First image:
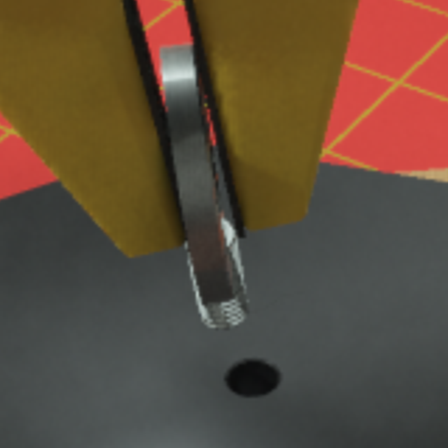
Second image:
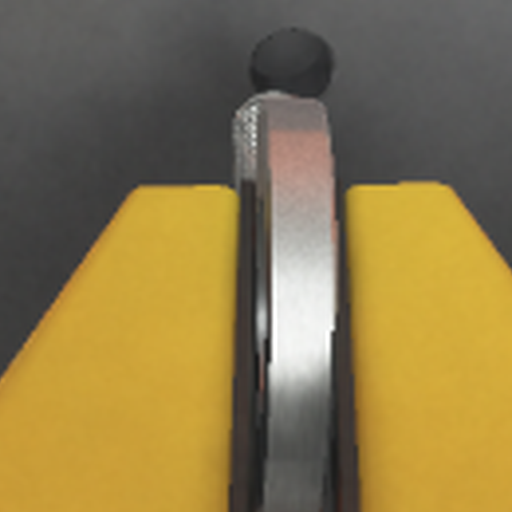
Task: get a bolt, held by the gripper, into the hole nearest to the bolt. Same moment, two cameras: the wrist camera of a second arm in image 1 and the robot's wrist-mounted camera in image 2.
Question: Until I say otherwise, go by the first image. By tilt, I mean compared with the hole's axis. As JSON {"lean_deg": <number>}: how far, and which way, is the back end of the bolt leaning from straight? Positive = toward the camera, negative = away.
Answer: {"lean_deg": 8}
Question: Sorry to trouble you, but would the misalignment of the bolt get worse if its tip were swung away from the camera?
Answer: Yes
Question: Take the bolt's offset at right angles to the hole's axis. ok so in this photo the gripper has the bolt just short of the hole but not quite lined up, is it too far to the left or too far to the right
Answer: too far to the left
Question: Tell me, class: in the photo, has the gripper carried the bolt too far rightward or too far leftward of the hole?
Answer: It has carried it too far leftward.
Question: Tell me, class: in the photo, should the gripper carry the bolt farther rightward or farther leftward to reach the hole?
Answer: It should carry it farther rightward.
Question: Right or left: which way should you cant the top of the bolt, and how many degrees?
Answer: Right, 3 degrees
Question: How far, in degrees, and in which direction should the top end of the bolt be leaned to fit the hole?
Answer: 3° to the right
